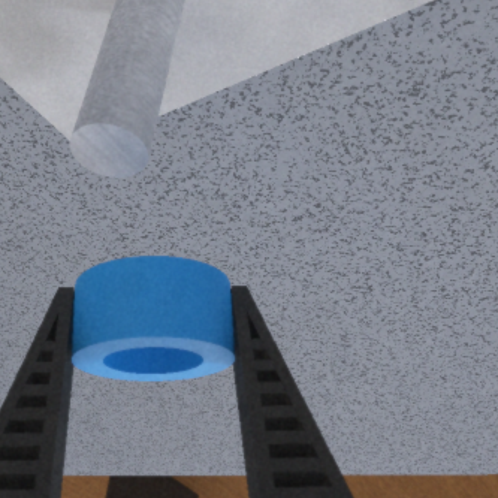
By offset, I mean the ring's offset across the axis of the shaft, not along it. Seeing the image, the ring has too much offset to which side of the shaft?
The right

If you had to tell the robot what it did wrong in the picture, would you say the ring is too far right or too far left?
I'd say it's too far right.

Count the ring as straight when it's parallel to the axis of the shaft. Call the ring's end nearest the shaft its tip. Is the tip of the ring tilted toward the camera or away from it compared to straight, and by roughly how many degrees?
Toward the camera, 8°

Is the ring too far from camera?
Yes

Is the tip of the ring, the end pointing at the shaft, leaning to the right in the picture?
No

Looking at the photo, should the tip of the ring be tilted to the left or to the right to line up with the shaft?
To the right.
